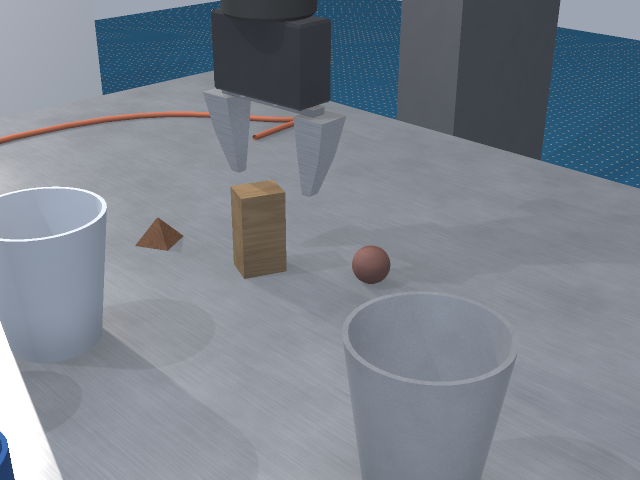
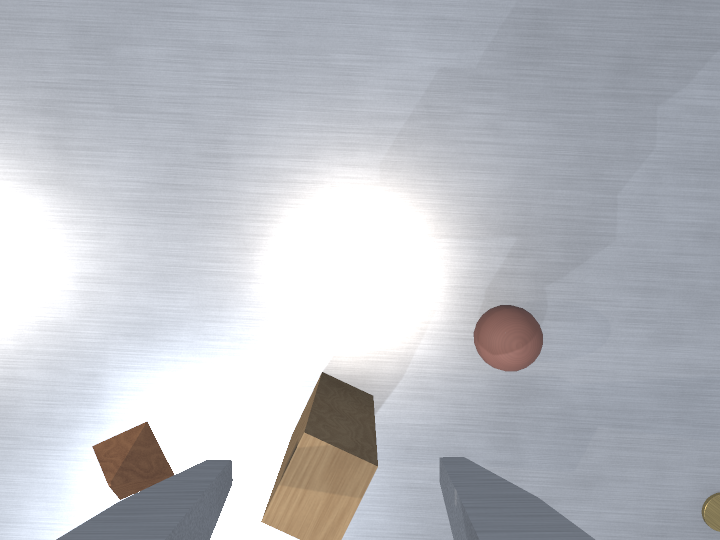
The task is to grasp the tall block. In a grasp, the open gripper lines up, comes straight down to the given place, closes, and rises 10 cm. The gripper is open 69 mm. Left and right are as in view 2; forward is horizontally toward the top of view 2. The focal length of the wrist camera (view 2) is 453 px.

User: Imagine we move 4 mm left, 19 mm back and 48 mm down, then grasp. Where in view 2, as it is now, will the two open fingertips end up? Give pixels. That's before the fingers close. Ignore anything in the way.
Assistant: [255, 456] and [410, 454]

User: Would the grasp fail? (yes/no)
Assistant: no
